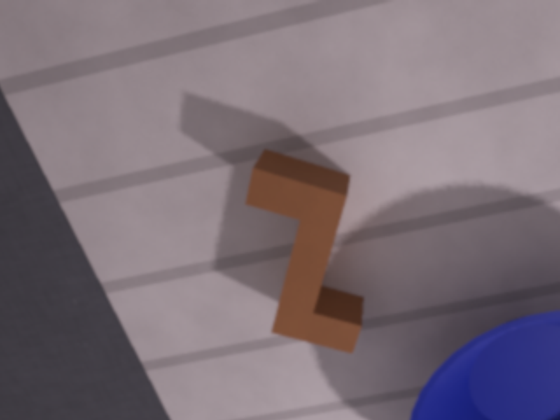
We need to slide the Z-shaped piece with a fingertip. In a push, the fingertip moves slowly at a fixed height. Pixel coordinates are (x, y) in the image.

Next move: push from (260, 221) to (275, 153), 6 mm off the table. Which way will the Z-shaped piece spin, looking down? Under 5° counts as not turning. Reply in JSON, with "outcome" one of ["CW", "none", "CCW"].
{"outcome": "CW"}
